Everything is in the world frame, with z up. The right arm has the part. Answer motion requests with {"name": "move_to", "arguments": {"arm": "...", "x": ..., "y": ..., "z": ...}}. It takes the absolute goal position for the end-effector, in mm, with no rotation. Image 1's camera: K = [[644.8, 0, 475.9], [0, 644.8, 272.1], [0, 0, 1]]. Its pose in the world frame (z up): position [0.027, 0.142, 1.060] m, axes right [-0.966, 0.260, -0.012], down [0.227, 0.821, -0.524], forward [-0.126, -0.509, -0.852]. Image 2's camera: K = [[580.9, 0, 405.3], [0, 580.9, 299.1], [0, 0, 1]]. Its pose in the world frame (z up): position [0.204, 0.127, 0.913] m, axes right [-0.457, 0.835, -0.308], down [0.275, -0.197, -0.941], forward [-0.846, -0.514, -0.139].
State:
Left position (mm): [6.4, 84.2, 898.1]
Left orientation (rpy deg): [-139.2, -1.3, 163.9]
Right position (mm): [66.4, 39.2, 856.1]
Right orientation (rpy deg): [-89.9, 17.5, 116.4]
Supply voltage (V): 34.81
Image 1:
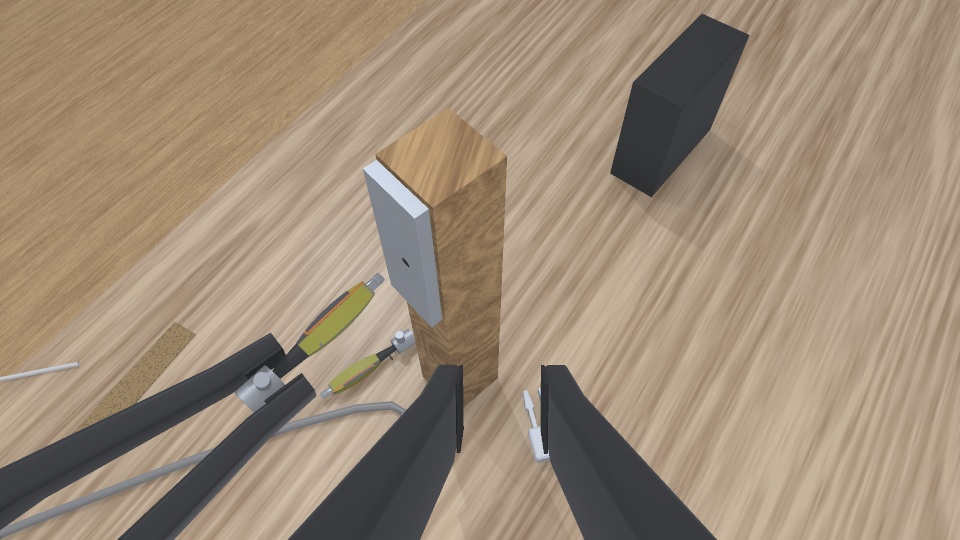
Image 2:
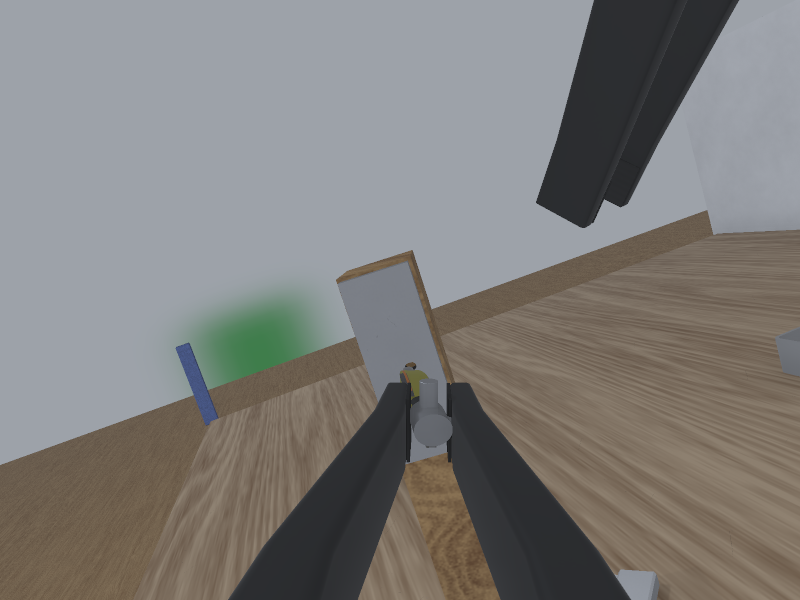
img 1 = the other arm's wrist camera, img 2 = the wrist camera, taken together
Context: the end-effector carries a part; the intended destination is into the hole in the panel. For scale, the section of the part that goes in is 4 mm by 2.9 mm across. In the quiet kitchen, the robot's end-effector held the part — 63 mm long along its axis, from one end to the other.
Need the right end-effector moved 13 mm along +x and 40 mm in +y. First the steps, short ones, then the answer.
Now at [66.4, 39.2, 856.1]
Move by [13.0, 40.0, 0.0]
x: 66.4 + 13.0 = 79.4
y: 39.2 + 40.0 = 79.2
z: 856.1 + 0.0 = 856.1
=> {"name": "move_to", "arguments": {"arm": "right", "x": 79.4, "y": 79.2, "z": 856.1}}
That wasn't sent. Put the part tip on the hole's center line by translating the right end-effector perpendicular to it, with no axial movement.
{"name": "move_to", "arguments": {"arm": "right", "x": 66.4, "y": 39.3, "z": 854.3}}
